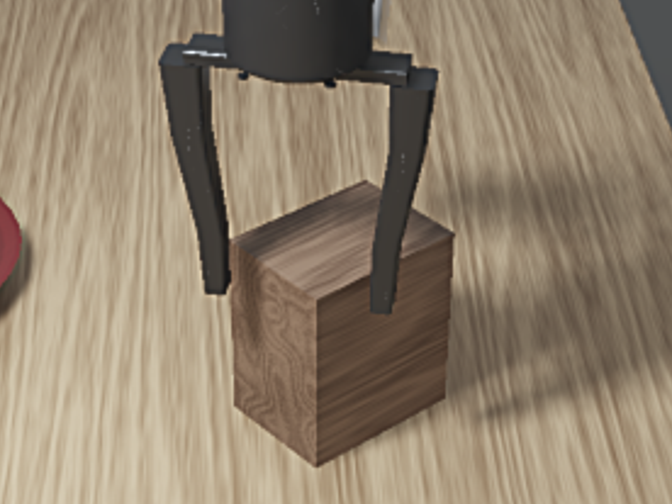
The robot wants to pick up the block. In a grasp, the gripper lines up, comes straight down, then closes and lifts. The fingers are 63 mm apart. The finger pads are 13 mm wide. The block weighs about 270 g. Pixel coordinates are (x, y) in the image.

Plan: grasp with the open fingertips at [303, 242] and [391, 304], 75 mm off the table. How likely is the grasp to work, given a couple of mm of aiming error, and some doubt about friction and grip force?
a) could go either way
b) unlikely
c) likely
a
